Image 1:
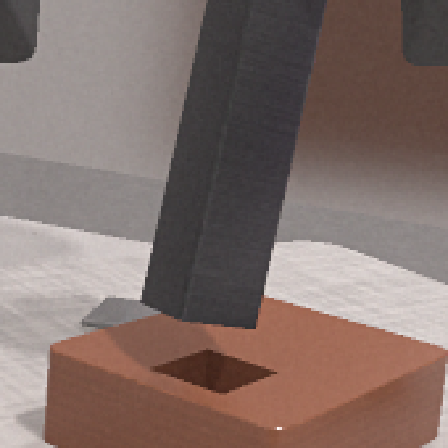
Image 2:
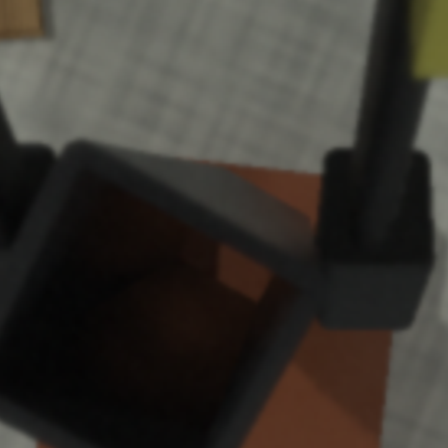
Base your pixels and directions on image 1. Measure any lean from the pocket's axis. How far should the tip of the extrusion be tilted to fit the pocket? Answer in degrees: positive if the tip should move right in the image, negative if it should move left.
+7°

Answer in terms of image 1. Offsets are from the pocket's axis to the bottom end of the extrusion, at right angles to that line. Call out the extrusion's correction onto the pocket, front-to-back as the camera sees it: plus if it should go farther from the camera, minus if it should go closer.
-1.9 mm

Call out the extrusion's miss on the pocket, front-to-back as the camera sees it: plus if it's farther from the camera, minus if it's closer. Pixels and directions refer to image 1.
+1.9 mm

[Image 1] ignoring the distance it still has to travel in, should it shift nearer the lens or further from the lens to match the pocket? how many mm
nearer the lens, 1.9 mm

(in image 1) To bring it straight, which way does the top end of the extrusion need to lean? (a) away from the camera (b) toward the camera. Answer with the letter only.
b

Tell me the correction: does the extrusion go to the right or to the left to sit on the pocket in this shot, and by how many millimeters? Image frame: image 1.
To the right, 4.9 millimeters

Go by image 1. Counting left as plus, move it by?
-4.9 mm

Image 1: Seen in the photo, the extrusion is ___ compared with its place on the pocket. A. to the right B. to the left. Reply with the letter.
B
